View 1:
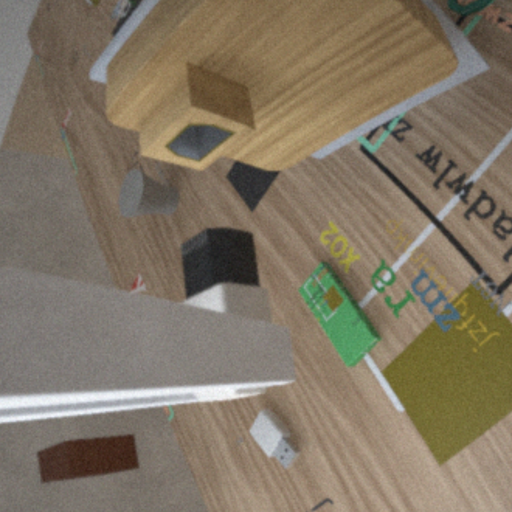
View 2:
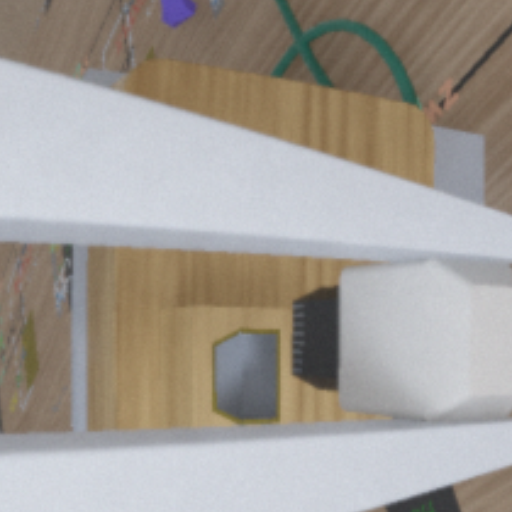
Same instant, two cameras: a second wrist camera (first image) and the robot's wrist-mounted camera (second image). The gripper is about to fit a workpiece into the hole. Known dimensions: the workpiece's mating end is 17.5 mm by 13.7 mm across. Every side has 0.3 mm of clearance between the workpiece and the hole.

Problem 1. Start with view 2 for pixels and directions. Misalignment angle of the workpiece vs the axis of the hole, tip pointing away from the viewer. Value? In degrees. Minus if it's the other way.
0

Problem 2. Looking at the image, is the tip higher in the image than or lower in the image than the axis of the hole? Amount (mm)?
Higher, 7 mm

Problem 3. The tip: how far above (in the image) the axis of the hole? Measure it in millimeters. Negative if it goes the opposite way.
7

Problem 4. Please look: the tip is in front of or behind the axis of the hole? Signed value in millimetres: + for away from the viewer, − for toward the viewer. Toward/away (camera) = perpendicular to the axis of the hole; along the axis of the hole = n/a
-5

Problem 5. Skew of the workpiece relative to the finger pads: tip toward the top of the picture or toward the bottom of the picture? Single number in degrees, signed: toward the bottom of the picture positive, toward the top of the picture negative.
-1
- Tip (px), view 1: (213, 239)
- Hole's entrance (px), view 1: (197, 141)
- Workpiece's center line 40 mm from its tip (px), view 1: (230, 383)
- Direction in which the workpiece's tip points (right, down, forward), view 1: [-0.12, -0.99, 0.11]
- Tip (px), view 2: (325, 338)
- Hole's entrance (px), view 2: (246, 376)
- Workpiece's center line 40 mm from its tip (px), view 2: (481, 340)
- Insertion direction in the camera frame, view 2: [-0.65, 0.00, 0.76]
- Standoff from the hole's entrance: 40 mm
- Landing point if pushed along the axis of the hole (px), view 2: (225, 340)
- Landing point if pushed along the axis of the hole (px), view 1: (198, 125)
